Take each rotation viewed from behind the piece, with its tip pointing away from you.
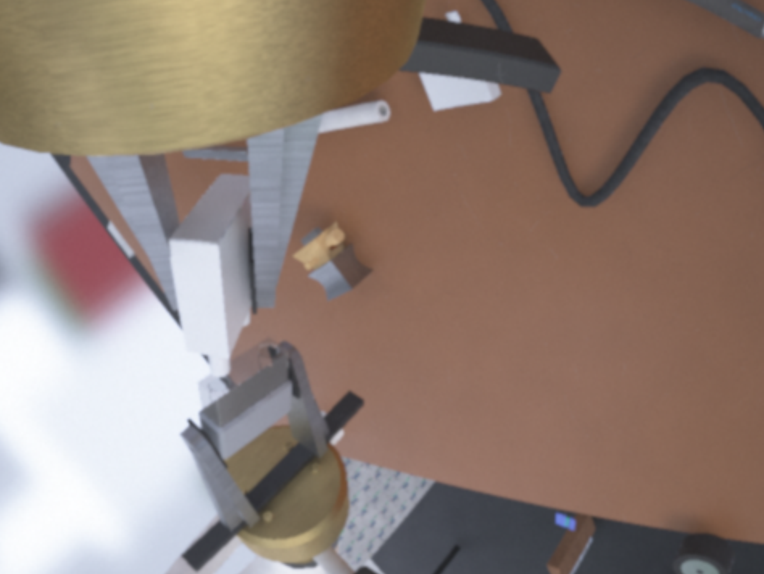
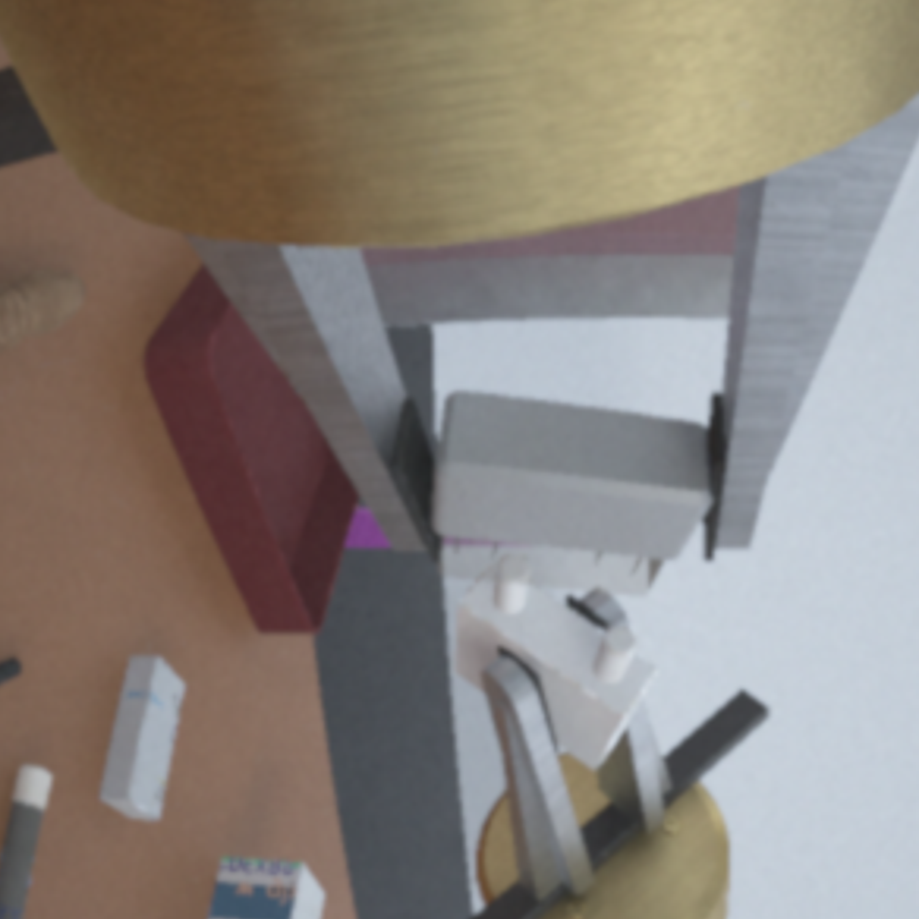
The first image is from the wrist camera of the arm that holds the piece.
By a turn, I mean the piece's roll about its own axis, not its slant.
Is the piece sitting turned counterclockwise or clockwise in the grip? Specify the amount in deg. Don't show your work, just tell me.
clockwise, 14°

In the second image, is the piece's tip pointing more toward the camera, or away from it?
toward
